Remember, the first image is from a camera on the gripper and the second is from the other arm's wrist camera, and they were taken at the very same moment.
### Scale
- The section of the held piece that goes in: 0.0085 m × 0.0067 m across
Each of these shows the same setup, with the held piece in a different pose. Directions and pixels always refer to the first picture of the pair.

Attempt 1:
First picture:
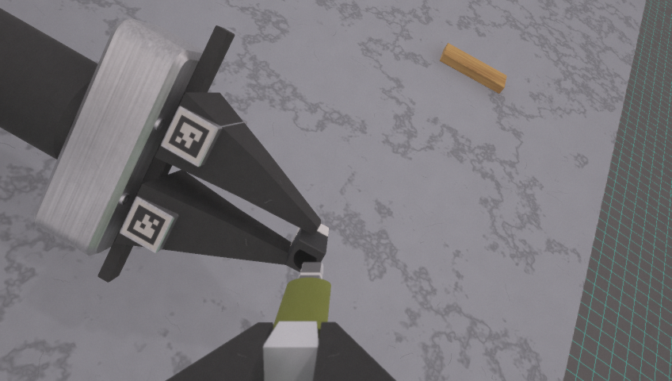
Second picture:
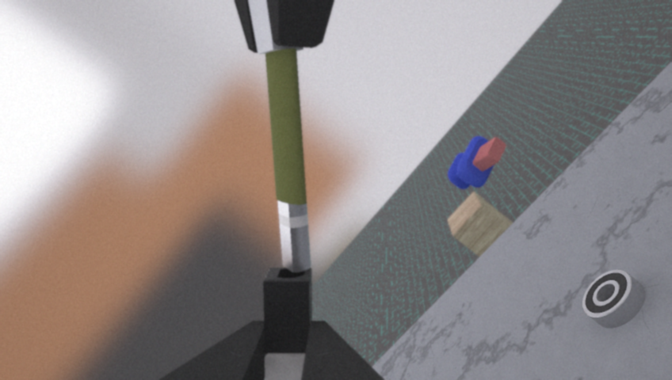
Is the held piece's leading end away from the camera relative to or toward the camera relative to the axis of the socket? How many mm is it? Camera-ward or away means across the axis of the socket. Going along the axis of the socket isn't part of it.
Away, 2.9 mm

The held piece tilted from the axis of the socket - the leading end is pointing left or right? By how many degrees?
Right, 1°

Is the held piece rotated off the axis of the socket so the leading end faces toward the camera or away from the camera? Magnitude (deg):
Away, 4°
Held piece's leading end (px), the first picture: (312, 268)
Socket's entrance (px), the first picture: (305, 259)

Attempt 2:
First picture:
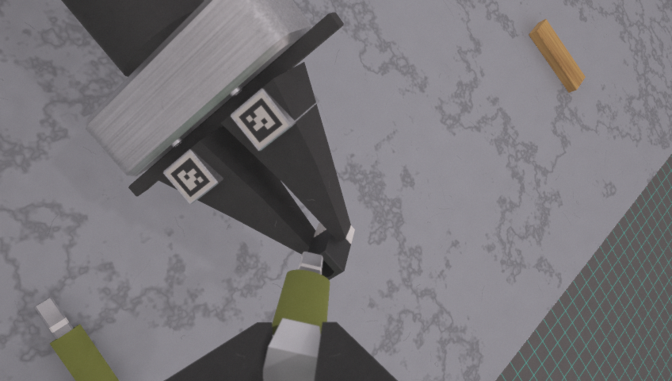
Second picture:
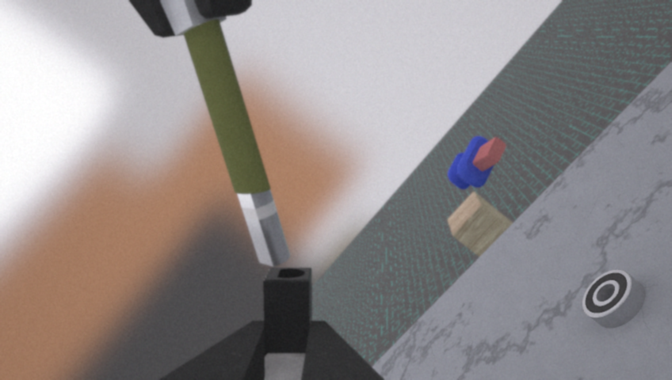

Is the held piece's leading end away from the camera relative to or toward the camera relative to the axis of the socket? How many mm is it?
Toward, 6.9 mm

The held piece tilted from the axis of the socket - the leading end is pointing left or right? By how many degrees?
Left, 4°

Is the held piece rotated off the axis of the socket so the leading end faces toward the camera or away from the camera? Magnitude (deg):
Away, 15°
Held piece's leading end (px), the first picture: (311, 258)
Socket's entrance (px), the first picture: (323, 268)

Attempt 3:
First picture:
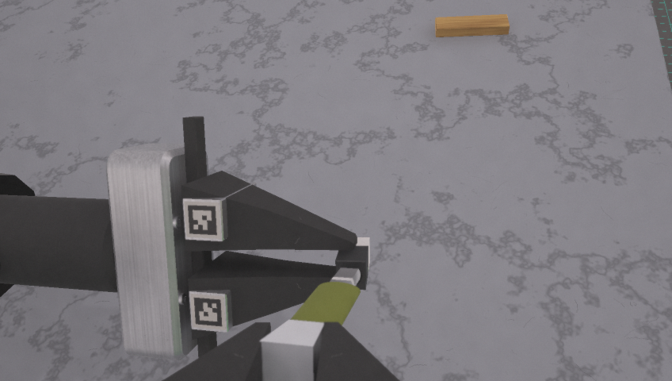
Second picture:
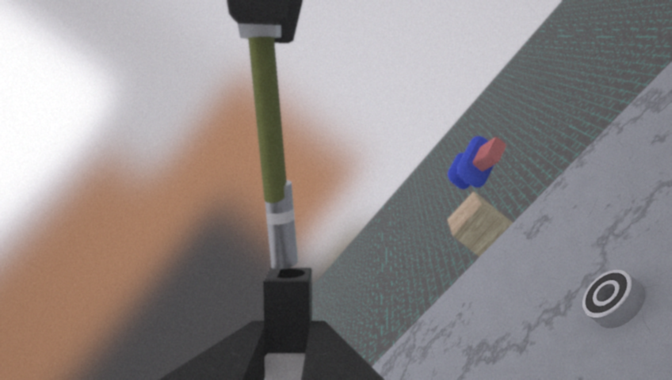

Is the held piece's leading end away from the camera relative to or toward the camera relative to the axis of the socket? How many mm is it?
Toward, 1.5 mm

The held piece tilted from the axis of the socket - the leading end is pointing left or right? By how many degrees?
Right, 8°

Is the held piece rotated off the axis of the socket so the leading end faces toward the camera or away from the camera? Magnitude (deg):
Away, 2°
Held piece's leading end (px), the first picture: (349, 274)
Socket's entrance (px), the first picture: (350, 275)
